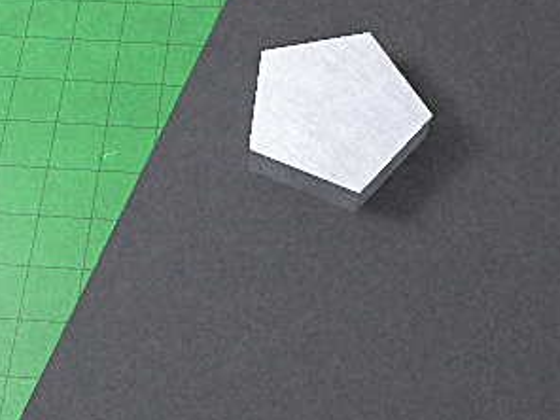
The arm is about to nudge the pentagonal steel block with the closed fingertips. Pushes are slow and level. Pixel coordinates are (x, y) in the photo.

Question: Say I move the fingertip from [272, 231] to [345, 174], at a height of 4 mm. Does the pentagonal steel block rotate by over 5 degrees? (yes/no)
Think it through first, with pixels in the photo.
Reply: In the photo, it goes mostly right.
The center of mass is at [332, 117]. Projected to the push's height, it's at [331, 123].
The push's line passes below the center of mass.
Pushing right, below the center of mass, turns it counterclockwise.
Answer: yes
